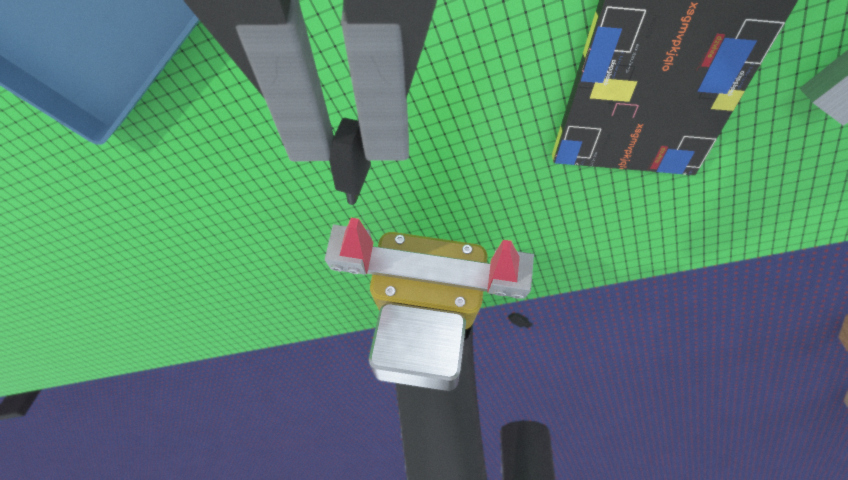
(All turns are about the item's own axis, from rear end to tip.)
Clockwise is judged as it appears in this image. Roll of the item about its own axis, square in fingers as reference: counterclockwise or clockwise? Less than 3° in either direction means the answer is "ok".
clockwise
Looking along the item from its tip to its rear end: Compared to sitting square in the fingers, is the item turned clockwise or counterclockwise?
counterclockwise
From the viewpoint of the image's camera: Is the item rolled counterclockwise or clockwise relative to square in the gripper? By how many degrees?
clockwise, 15.3°
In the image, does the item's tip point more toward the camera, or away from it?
away
